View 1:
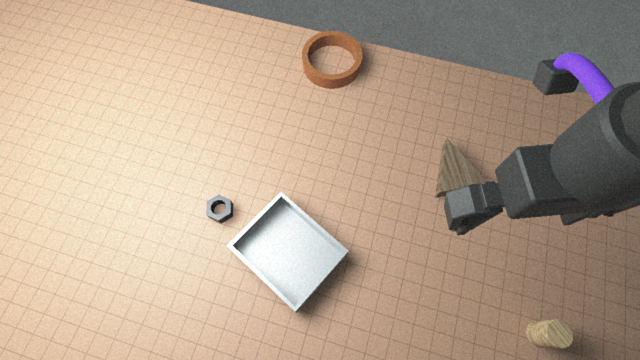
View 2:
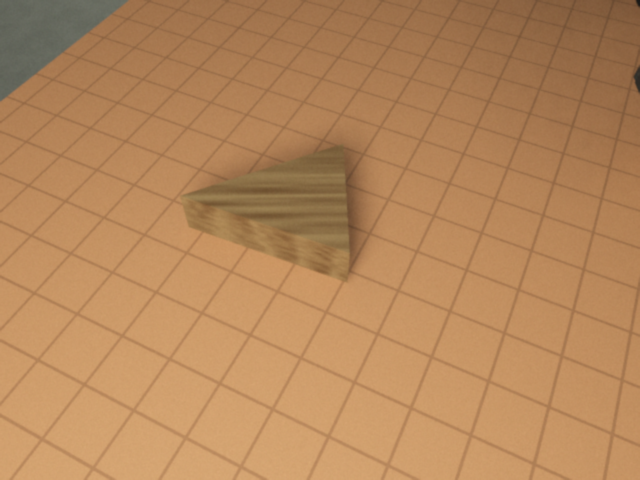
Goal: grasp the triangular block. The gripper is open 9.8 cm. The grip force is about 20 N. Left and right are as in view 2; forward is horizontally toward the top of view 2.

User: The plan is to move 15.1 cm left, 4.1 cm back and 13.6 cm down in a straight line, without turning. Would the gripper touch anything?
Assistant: Yes
